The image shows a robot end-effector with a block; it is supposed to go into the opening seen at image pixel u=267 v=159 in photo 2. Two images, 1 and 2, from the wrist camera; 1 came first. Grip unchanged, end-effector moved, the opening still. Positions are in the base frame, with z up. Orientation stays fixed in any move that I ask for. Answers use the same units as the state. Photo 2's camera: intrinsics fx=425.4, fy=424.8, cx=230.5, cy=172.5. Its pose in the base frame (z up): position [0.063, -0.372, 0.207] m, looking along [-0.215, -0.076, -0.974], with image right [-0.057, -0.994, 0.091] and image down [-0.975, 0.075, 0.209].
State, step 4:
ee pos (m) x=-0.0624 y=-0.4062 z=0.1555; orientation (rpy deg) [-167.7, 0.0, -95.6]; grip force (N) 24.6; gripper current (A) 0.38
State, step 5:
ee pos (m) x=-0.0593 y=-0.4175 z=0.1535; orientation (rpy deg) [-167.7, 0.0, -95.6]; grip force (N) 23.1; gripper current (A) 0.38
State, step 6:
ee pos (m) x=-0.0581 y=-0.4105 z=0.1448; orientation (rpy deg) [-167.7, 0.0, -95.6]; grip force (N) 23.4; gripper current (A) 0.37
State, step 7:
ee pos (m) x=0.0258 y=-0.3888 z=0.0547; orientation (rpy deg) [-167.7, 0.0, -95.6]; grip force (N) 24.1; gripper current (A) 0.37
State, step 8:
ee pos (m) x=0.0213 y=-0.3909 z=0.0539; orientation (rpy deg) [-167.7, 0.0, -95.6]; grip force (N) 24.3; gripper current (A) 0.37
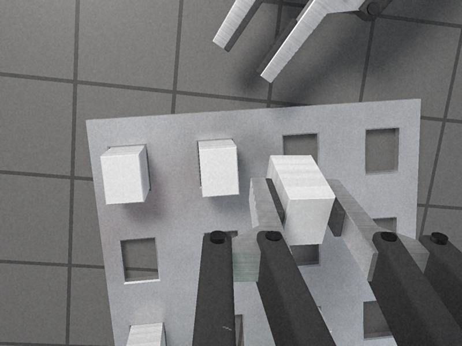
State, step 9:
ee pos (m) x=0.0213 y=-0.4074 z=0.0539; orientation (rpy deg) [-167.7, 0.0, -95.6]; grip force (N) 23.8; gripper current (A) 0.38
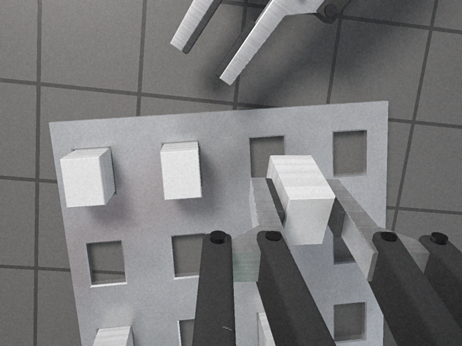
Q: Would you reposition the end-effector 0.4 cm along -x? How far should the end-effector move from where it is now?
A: x=-0.0040 y=0.0000 z=0.0000
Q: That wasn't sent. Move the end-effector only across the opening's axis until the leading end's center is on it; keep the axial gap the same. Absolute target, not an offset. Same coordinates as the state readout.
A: x=0.0213 y=-0.4074 z=0.0539
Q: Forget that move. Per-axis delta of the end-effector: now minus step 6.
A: x=0.0794 y=0.0031 z=-0.0909
